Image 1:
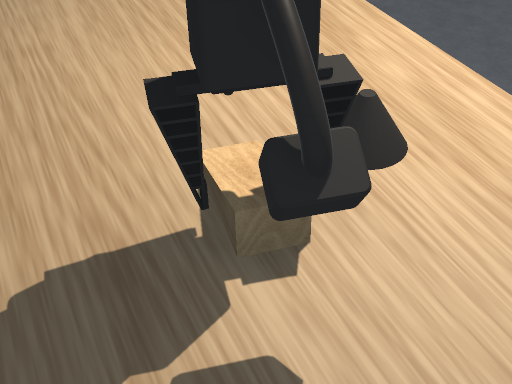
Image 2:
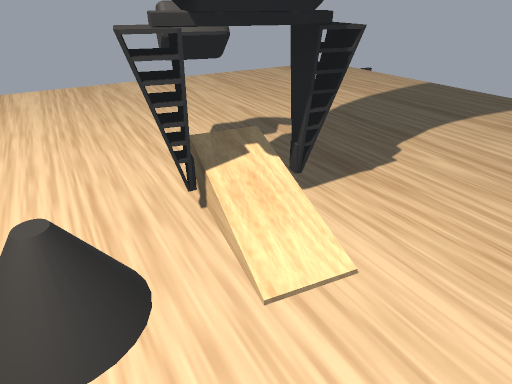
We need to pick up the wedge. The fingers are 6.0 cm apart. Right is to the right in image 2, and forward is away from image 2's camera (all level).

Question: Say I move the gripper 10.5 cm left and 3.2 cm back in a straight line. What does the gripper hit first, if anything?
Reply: The wedge
